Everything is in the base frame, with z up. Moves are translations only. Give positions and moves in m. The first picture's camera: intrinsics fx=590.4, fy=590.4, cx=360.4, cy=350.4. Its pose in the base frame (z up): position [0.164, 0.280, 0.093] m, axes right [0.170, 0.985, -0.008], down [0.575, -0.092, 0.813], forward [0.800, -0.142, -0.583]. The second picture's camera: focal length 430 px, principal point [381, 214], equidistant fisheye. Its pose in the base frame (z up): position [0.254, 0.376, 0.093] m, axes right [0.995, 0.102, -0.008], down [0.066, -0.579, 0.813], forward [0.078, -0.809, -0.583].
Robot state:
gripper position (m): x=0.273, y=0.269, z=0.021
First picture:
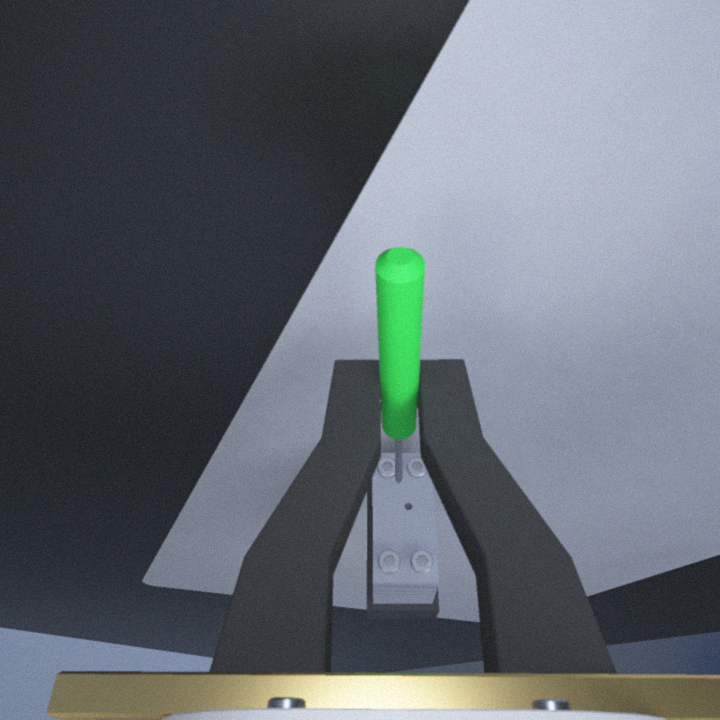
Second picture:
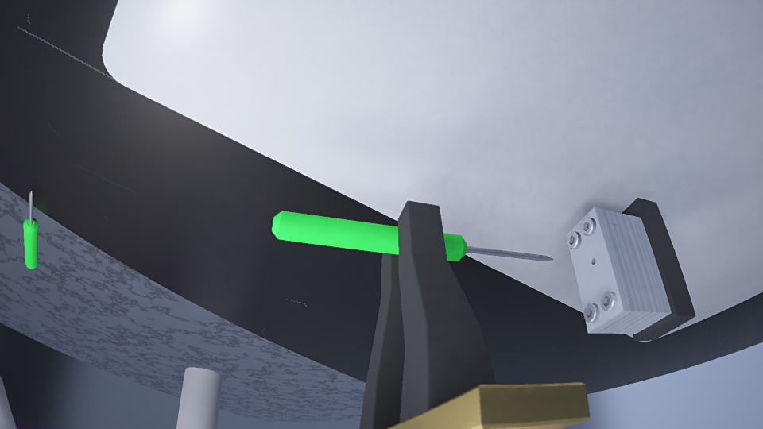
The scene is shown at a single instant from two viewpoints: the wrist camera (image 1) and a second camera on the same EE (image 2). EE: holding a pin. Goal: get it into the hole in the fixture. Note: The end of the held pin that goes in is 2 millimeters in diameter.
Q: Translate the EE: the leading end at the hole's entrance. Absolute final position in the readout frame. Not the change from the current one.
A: x=0.289, y=0.270, z=0.022
